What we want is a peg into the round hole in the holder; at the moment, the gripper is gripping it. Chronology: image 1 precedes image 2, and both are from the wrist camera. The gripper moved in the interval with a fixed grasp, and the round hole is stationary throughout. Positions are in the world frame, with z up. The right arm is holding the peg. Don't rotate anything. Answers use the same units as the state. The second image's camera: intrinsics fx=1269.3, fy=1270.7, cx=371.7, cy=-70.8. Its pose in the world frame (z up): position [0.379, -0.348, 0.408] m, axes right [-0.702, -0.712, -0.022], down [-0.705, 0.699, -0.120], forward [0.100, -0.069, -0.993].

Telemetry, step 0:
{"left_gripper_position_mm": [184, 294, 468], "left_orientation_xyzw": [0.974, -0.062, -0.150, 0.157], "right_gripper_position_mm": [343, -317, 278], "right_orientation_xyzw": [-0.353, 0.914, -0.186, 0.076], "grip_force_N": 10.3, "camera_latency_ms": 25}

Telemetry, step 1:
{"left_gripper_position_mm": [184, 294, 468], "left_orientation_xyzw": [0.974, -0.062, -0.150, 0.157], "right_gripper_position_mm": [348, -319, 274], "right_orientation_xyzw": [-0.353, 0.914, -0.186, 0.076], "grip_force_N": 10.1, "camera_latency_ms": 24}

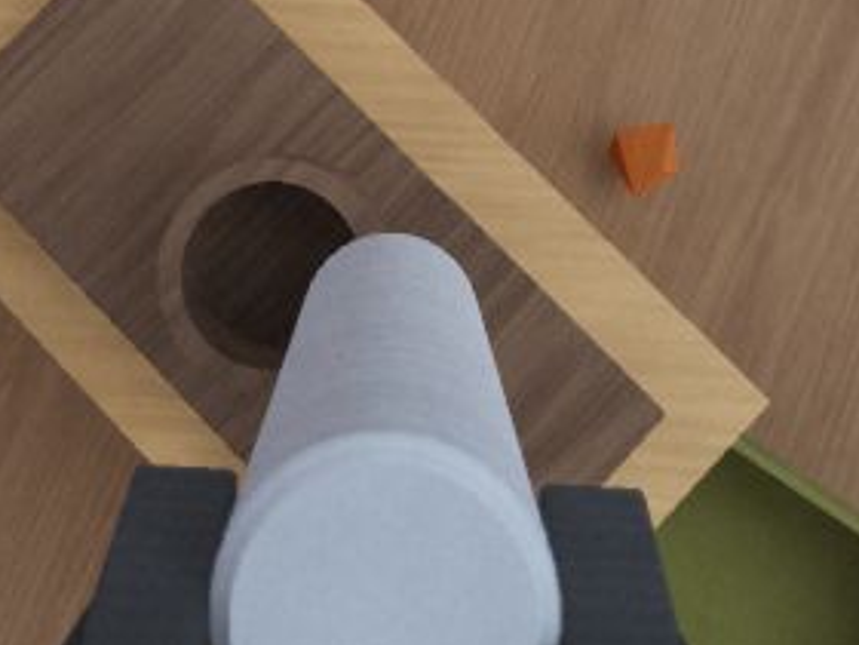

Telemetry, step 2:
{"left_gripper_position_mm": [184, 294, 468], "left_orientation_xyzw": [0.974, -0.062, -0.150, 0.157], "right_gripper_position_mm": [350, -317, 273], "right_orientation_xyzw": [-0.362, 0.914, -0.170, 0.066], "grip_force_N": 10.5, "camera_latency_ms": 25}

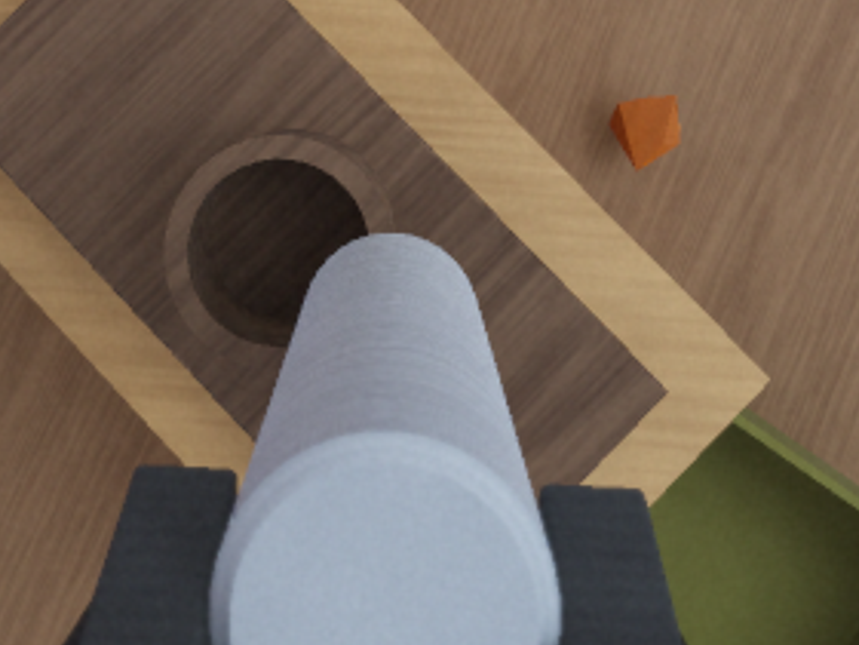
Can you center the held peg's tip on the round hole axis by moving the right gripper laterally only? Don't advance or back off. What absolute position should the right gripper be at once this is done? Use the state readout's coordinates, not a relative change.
[372, -310, 273]
